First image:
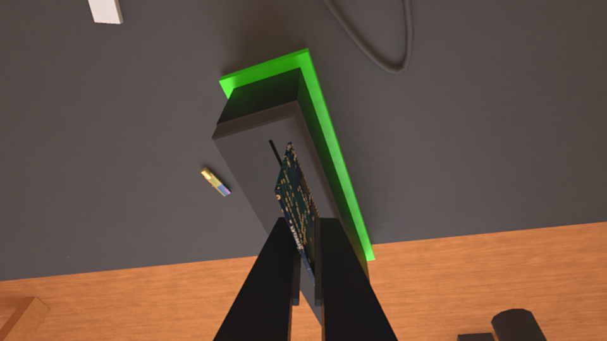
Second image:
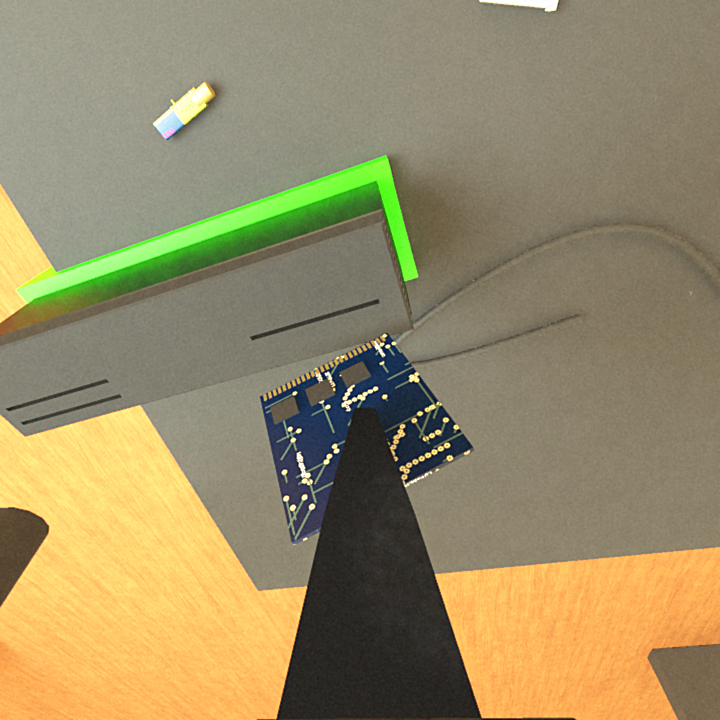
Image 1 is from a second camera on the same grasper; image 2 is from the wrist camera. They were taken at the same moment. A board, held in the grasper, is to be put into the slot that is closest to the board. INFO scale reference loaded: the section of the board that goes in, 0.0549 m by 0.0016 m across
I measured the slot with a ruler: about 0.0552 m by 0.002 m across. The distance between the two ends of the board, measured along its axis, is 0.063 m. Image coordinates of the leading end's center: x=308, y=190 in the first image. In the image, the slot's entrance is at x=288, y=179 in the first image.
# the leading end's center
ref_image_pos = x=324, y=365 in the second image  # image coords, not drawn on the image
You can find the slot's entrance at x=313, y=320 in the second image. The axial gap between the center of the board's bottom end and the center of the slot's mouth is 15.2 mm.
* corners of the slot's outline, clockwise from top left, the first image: x=268, y=141, x=272, y=140, x=305, y=213, x=302, y=213
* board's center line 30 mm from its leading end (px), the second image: x=347, y=416
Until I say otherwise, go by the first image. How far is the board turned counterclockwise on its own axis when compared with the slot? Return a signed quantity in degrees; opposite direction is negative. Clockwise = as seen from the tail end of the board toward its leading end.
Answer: 2
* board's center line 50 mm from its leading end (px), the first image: x=306, y=241
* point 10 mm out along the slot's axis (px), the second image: x=310, y=333
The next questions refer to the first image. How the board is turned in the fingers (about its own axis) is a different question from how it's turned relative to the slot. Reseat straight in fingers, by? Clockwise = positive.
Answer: +20°
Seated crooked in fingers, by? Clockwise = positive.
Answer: -20°
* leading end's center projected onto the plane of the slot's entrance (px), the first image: x=308, y=172
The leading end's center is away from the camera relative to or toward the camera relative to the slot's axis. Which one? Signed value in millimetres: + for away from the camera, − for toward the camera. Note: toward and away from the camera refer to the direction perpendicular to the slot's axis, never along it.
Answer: -5.8
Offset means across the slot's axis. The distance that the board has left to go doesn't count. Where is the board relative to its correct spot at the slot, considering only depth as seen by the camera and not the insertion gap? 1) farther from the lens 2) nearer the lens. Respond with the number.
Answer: 2
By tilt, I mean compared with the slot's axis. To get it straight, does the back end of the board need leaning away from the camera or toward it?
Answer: Away from the camera
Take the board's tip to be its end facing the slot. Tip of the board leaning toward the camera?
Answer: No
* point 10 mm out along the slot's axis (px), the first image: x=287, y=191
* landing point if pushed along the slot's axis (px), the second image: x=327, y=344
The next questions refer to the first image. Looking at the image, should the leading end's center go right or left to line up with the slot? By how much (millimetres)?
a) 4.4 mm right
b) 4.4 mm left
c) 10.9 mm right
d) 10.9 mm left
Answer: d
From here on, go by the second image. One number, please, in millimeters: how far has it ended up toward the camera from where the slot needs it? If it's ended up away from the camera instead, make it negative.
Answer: -10.3 mm
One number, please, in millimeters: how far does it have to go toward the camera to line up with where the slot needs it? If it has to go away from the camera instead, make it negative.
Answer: +10.3 mm
